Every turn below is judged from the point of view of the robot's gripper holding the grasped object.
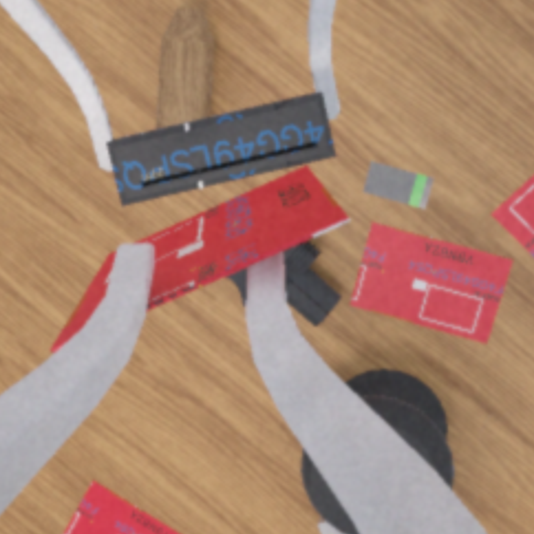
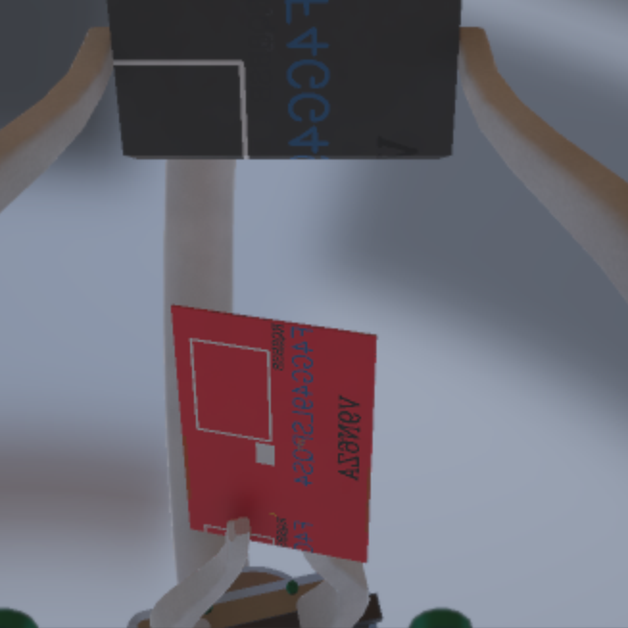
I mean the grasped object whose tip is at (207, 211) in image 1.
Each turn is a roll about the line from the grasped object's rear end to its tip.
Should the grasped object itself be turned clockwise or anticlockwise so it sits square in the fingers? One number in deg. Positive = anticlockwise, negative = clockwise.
-26
